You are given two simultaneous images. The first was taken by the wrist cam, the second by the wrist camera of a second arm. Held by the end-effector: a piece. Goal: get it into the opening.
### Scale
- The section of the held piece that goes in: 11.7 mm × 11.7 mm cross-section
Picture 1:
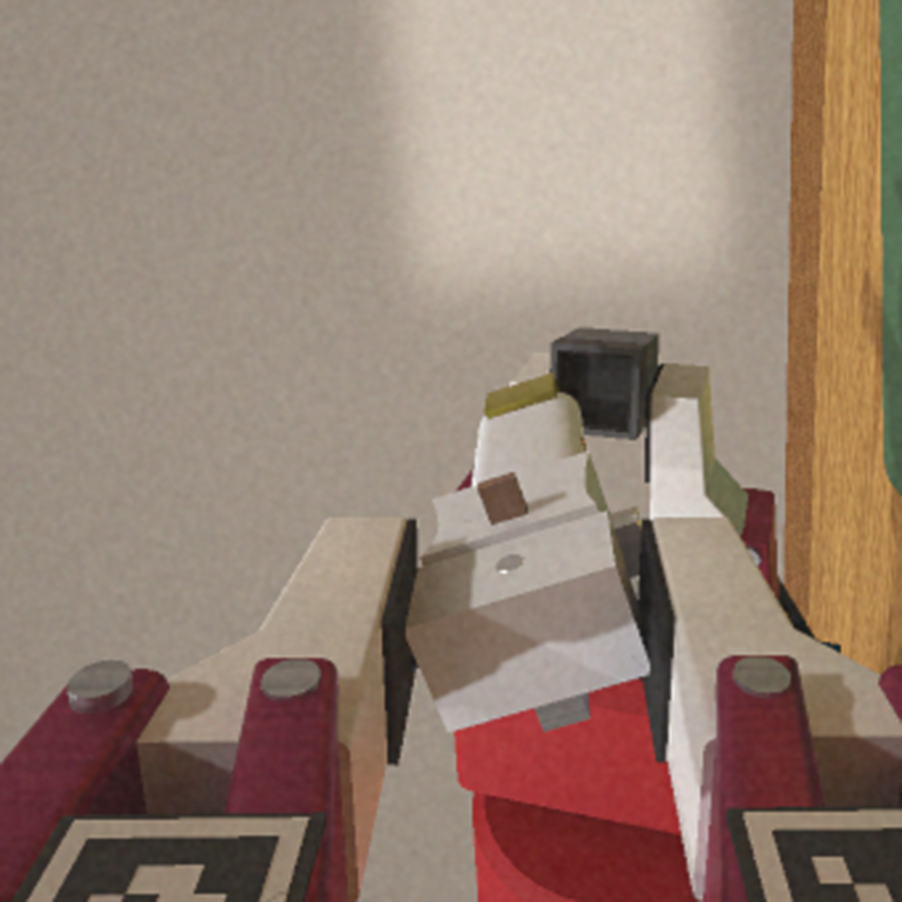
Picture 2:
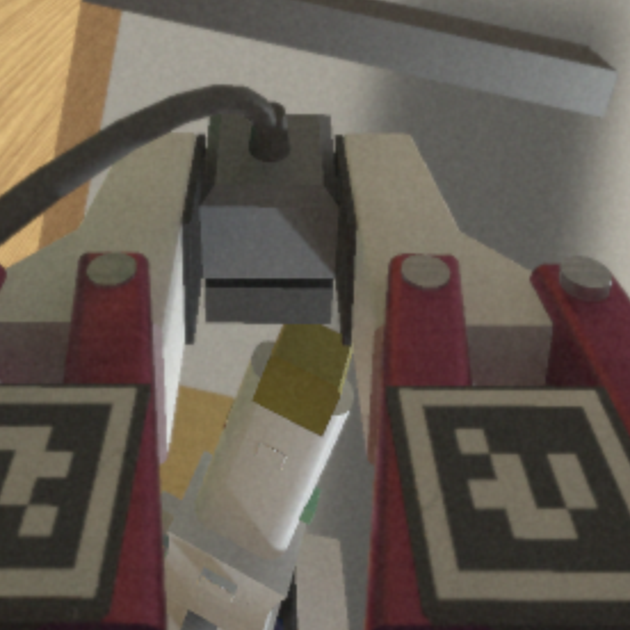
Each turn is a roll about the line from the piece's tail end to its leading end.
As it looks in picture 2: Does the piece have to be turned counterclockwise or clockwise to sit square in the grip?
counterclockwise

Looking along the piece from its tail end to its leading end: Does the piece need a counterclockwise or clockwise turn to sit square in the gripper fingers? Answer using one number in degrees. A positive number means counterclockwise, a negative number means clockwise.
-19
